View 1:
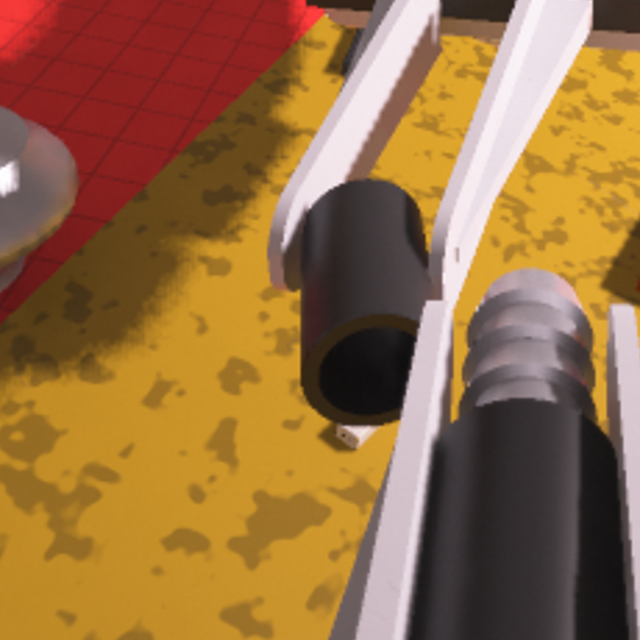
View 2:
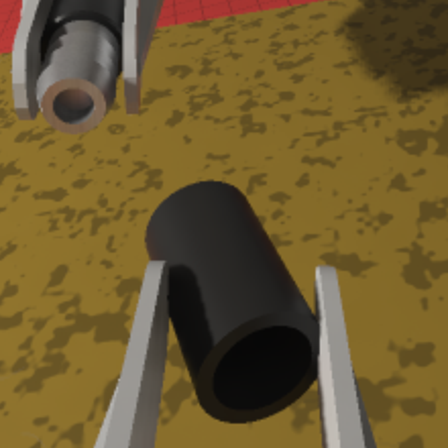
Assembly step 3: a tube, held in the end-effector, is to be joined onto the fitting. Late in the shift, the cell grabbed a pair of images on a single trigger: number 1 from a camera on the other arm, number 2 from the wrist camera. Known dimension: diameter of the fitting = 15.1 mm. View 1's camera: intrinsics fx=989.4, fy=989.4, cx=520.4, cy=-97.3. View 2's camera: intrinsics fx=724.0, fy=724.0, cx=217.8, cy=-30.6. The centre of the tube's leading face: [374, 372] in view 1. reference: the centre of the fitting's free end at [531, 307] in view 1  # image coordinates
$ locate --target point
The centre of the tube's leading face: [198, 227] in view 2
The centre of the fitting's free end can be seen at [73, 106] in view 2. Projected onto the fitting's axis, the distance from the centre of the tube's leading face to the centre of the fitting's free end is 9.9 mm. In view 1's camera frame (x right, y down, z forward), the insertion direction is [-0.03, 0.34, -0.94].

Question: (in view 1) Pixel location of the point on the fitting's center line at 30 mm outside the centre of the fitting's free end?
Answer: [535, 164]

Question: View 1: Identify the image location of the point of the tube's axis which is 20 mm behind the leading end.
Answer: [366, 276]

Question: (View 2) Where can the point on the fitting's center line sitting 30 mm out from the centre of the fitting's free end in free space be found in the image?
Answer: [53, 213]

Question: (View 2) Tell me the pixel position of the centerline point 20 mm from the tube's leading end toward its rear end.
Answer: [236, 309]

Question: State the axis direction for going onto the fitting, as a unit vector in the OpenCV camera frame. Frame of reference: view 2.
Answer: [-0.09, -0.34, 0.94]

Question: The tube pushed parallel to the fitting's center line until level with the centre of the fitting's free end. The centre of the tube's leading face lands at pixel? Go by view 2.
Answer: [195, 193]

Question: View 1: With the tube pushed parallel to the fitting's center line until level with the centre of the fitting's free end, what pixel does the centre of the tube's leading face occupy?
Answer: [361, 431]

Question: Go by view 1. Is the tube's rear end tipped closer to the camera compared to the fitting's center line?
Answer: no

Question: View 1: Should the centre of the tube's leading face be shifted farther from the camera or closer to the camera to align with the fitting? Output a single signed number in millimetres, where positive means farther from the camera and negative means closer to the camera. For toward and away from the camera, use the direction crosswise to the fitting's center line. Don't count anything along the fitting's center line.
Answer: -24

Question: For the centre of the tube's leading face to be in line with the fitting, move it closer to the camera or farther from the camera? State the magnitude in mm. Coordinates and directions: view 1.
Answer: 24 mm closer

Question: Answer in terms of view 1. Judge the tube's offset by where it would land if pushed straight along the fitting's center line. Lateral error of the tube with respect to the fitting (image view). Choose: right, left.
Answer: Left

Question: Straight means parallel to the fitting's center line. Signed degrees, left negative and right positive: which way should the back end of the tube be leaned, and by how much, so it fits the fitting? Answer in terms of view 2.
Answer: -13°
